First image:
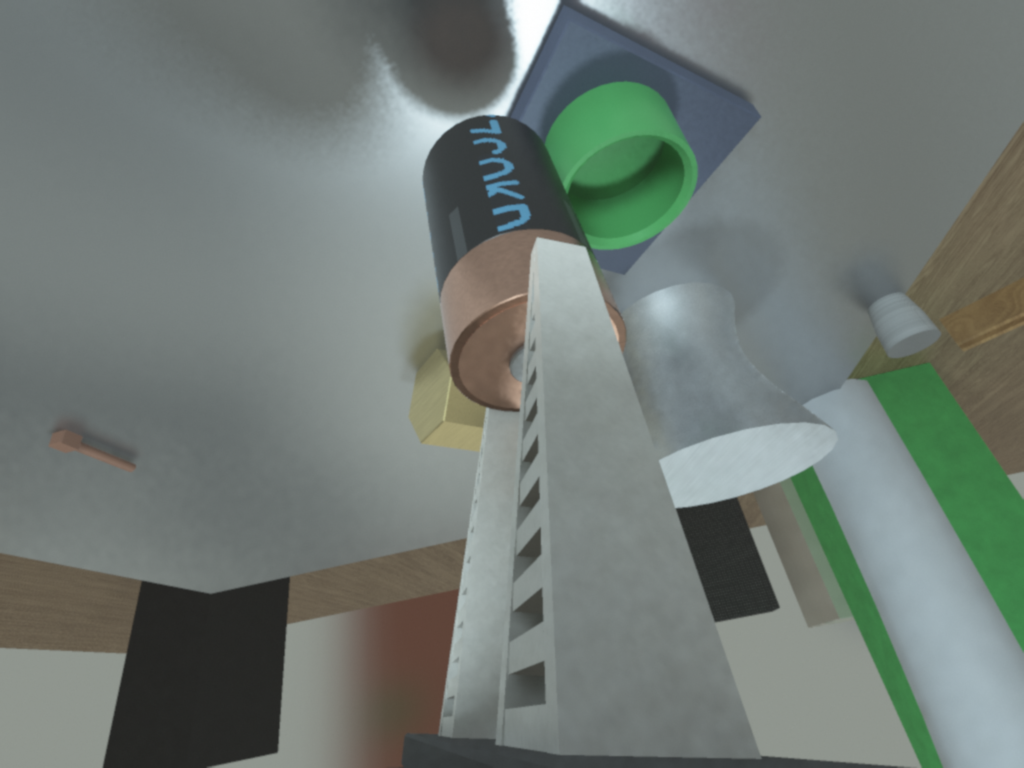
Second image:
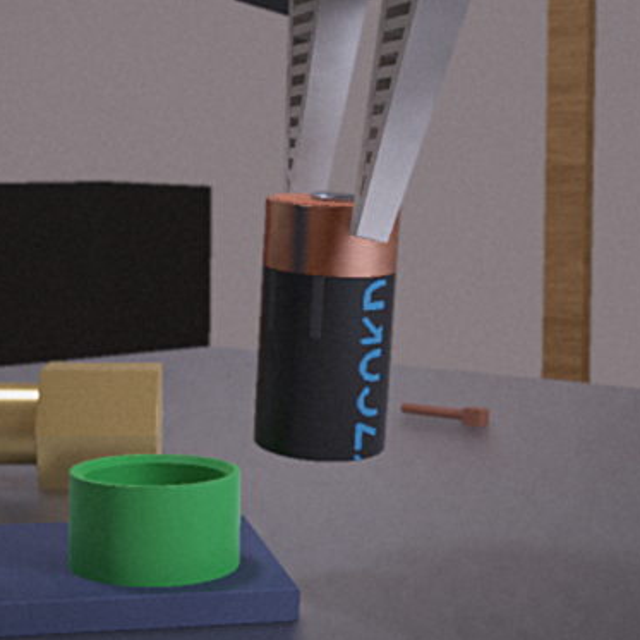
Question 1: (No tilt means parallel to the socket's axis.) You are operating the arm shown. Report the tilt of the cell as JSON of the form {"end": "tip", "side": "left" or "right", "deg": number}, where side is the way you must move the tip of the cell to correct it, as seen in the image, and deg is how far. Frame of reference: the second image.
{"end": "tip", "side": "right", "deg": 2}

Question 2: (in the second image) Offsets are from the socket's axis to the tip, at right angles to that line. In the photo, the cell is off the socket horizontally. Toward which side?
The right side

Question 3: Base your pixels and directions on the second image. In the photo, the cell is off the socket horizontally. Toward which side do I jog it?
The left side

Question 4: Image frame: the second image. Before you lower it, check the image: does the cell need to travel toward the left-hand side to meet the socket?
Yes

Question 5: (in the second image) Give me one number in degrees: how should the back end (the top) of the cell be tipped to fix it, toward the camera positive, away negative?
-7°

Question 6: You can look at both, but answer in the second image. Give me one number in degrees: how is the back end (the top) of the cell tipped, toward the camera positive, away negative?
+7°

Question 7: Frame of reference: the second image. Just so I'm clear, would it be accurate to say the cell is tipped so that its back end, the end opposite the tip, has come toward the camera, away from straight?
Yes

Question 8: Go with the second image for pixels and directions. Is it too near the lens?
No
